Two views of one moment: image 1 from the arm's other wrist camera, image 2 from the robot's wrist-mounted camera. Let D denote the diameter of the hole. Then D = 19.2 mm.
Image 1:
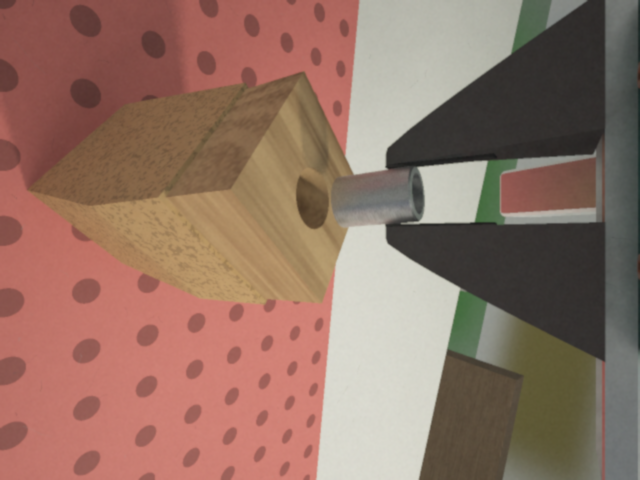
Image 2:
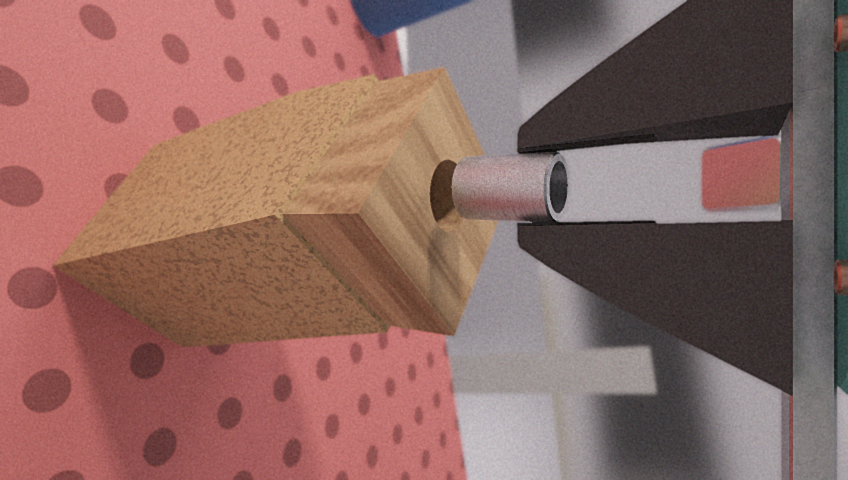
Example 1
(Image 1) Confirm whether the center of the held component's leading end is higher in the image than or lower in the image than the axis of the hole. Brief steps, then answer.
Leading end at (342, 202), hole at (313, 198)
Gap along the axis ≈ 8.0 mm
Pushed straight in, it lands at (320, 203)
Its miss has a component of 6.1 px down in the image
Scale that way ≈ 3.19 px/mm
Offset = 6.1 / 3.19 = 1.9 mm
Final answer: Lower
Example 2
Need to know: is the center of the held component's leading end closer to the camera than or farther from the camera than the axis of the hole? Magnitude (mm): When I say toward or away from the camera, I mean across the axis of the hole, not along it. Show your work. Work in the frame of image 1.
Image 1: leading end at (342, 202), hole at (313, 198)
Image 2: leading end at (468, 188), hole at (449, 195)
Let g be the gap along the axis, d the offset away from image 1's camera, and s the offset downward in image 1
s ≈ 1.9 mm
In image 1 it looks 8.9 mm out along the axis: 0.85 g + 0.53 d - 0.01 s = 8.9
In image 2 it looks 4.8 mm out along the axis: 0.86 g - 0.52 d - 0.02 s = 4.8
Solving: g = 8.0 mm, d = 4.0 mm
Final answer: 4.0 mm farther
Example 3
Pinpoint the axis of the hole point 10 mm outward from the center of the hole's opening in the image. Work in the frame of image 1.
(342, 195)
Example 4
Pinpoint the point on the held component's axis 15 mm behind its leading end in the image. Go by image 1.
(389, 196)
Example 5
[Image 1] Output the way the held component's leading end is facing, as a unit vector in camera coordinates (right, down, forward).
[-0.86, 0.06, 0.51]
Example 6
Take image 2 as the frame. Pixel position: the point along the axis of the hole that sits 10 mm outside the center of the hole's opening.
(483, 194)
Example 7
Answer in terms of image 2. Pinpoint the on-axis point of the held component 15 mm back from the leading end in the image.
(524, 187)
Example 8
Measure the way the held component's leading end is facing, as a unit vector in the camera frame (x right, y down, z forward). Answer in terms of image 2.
[-0.81, -0.06, 0.58]
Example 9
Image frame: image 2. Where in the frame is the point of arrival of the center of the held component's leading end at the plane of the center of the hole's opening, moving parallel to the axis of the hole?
(441, 189)
